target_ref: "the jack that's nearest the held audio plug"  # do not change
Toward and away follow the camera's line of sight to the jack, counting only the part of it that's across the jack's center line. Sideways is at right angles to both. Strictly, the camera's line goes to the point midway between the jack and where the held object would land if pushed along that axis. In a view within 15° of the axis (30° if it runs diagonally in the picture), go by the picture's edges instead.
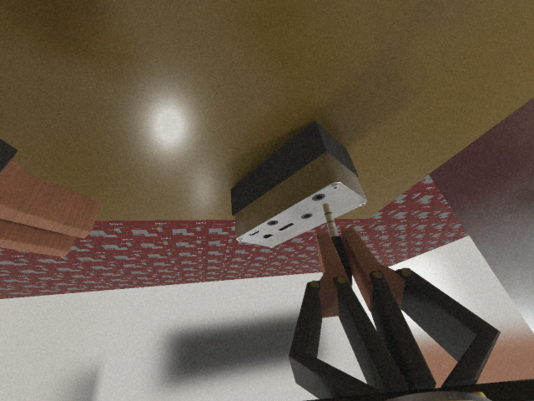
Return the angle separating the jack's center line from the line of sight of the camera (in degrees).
61°

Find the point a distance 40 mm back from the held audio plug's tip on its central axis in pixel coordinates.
(338, 251)

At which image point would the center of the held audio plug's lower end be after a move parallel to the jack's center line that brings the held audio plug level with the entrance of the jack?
(321, 192)

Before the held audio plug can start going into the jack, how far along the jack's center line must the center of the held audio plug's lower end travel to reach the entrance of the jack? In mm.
12.1 mm

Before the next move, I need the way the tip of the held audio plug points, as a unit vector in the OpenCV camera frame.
[-0.11, -0.88, 0.47]

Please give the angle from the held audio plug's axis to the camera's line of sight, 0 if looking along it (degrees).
66°

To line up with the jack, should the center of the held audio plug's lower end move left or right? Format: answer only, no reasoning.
left

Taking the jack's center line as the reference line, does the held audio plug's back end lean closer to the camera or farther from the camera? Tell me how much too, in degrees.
farther, 2°

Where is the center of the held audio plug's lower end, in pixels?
(325, 204)

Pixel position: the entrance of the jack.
(318, 197)

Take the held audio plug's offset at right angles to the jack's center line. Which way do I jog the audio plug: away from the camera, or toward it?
away

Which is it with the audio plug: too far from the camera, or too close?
Too close to the camera, 7.5 mm.
